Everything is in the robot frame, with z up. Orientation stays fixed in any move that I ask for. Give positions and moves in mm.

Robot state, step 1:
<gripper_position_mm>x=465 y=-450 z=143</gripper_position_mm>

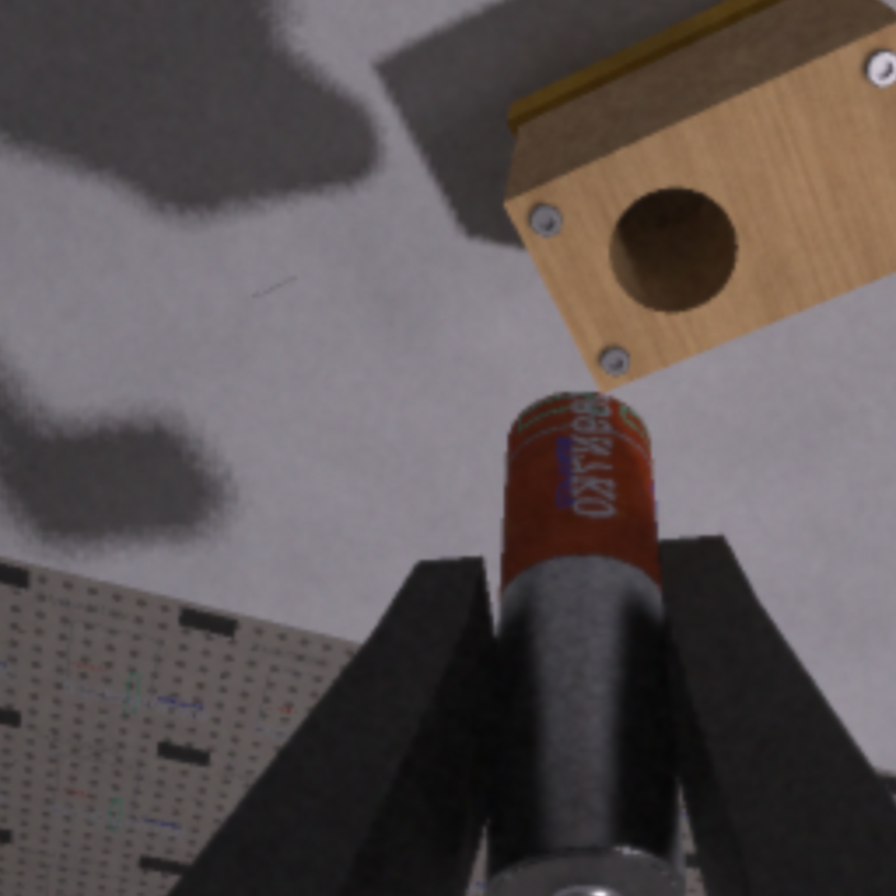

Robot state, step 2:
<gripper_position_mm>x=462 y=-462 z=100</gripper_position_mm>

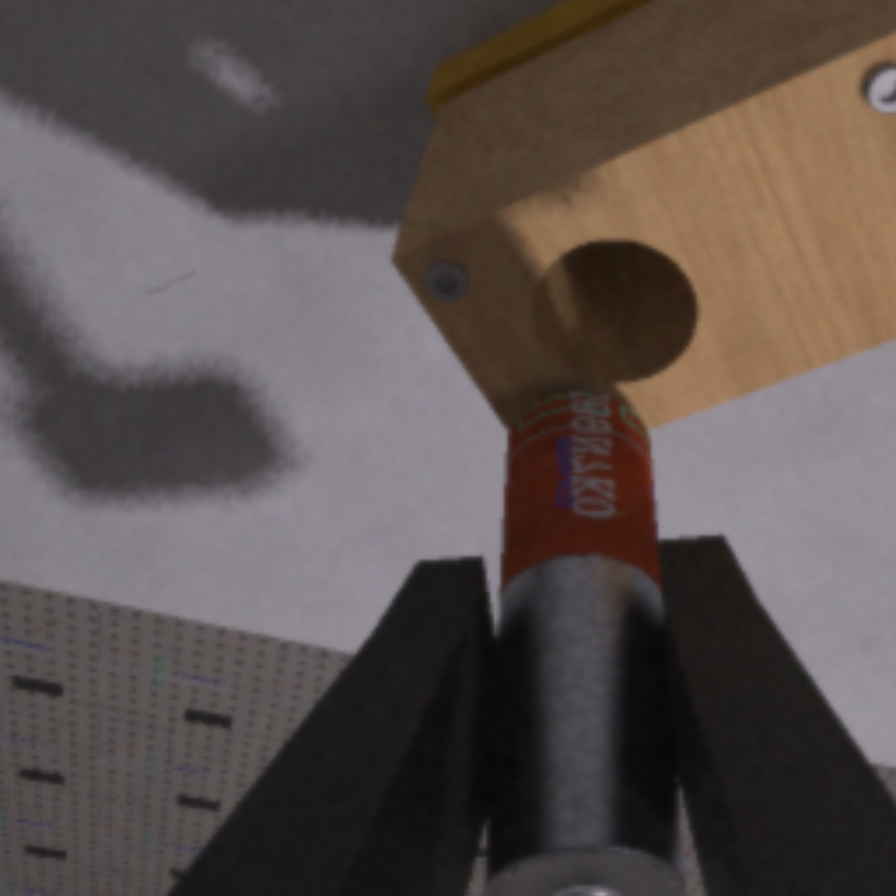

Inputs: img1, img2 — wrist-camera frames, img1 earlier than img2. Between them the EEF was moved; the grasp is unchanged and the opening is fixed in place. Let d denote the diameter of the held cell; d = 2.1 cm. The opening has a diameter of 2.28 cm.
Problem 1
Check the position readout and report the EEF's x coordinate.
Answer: 462 mm

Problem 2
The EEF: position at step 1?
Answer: x=465 y=-450 z=143

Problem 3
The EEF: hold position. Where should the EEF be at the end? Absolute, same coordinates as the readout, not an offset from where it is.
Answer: x=462 y=-462 z=100
